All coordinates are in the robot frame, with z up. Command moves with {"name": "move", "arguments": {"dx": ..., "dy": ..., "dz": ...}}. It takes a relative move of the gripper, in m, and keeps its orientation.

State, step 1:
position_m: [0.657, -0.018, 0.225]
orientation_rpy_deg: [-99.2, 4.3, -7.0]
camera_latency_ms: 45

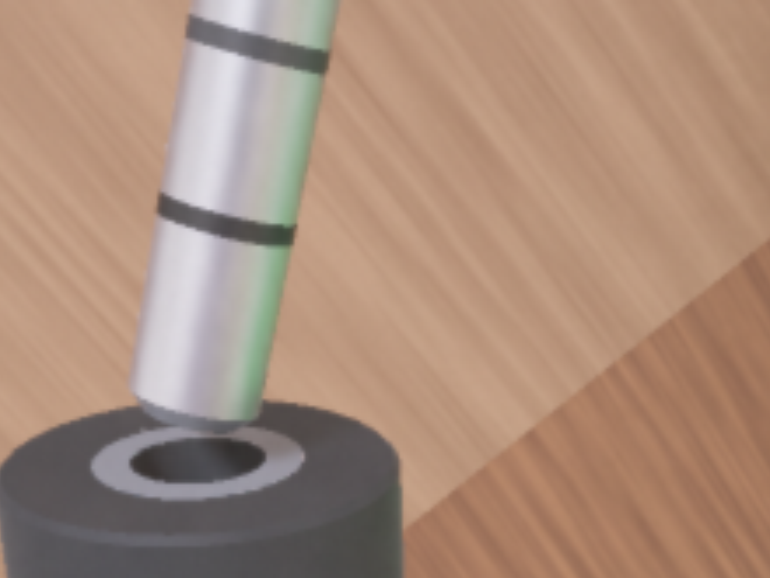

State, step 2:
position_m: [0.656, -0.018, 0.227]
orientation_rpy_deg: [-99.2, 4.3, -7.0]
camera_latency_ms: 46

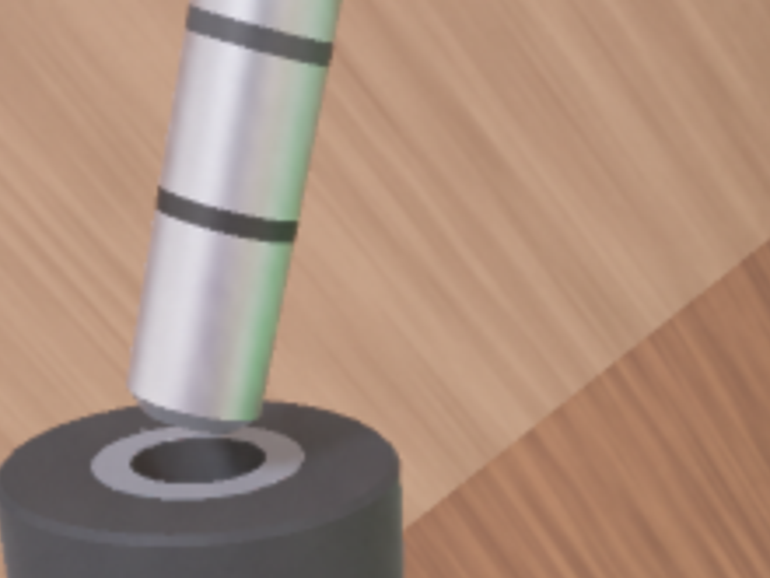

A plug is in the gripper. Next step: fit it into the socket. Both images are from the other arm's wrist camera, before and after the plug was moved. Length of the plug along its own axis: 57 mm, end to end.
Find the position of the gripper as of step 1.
[0.657, -0.018, 0.225]
